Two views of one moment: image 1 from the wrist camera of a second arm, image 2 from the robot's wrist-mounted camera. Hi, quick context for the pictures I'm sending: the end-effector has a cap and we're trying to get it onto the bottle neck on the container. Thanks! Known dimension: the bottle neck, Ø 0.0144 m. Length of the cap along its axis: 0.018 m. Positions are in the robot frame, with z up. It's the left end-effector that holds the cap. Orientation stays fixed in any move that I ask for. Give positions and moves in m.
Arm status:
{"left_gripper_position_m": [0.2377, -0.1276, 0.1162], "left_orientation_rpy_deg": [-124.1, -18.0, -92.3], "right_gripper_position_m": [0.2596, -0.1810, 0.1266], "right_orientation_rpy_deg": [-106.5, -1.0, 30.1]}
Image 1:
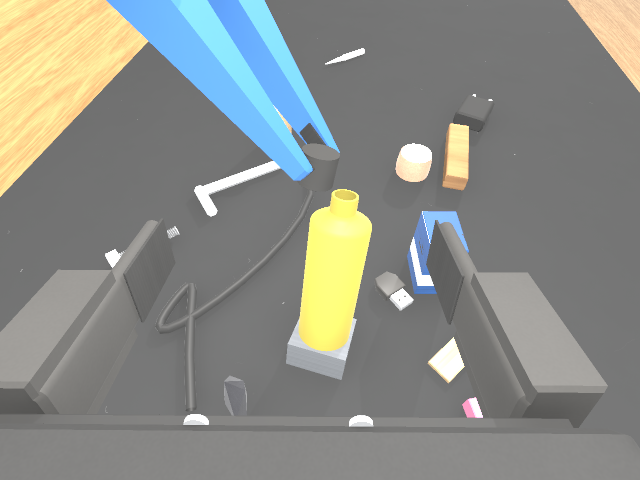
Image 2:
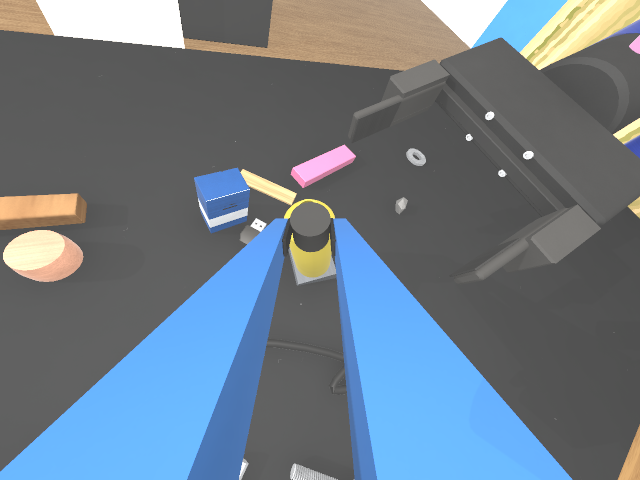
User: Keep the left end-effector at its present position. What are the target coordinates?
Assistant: [0.2377, -0.1276, 0.1162]
